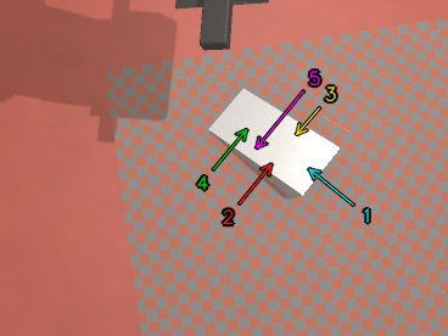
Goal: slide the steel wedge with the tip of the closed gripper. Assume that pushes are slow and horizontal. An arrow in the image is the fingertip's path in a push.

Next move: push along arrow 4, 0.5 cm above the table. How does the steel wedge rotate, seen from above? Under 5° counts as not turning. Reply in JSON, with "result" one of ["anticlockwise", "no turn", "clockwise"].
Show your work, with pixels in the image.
The push goes from [213, 169] to [246, 129].
In the image, it goes mostly up.
The center of mass is at [281, 149].
The push's line passes left of the center of mass.
Pushing up, left of the center of mass, turns it clockwise.
Answer: {"result": "clockwise"}
